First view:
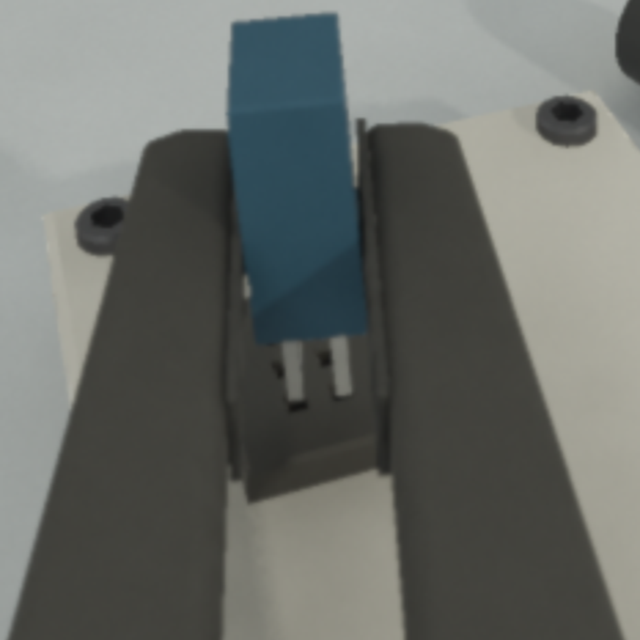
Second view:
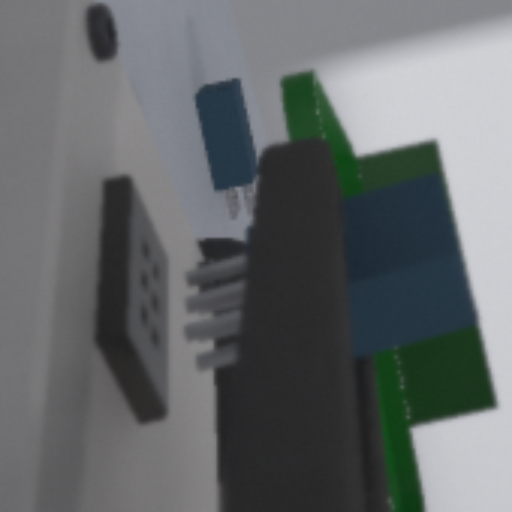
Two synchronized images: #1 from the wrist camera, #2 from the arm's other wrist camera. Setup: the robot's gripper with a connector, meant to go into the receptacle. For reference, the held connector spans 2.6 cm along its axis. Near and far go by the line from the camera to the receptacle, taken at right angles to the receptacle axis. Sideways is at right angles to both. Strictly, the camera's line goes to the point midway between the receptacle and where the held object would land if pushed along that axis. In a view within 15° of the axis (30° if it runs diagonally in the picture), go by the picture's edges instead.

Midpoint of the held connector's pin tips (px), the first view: (318, 356)
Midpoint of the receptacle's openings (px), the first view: (306, 361)
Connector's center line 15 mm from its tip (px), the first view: (299, 185)
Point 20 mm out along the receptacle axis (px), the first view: (292, 146)
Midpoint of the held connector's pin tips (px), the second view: (192, 320)
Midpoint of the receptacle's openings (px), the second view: (150, 292)
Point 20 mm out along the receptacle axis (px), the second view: (355, 246)
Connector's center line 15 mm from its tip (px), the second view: (348, 276)
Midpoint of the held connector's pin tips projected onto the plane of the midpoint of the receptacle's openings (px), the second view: (149, 329)
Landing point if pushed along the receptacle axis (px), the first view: (321, 398)
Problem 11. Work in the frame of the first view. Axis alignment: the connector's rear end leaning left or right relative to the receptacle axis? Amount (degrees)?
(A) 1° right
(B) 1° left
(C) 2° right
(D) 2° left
D
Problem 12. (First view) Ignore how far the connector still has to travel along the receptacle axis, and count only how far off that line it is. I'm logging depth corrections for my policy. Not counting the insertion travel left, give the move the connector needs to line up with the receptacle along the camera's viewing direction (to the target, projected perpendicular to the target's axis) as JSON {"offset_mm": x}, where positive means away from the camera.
{"offset_mm": 3.8}
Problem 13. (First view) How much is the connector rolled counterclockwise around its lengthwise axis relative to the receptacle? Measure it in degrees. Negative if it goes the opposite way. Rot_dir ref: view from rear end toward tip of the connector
-14
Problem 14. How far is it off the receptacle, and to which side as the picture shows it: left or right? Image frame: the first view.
0.9 mm to the right
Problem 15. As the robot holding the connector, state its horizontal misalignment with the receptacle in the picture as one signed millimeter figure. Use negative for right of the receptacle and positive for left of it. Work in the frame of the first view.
-0.9 mm
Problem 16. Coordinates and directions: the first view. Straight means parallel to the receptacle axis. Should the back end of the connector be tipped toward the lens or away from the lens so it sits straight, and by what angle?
Toward the lens, 2°
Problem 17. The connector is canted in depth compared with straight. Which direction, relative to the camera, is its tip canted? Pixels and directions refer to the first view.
Toward the camera
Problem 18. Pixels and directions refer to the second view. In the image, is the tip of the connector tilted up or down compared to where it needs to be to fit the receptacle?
down
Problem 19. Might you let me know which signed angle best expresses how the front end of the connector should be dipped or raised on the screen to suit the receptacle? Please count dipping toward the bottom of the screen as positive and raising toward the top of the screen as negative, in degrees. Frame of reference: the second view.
-3°
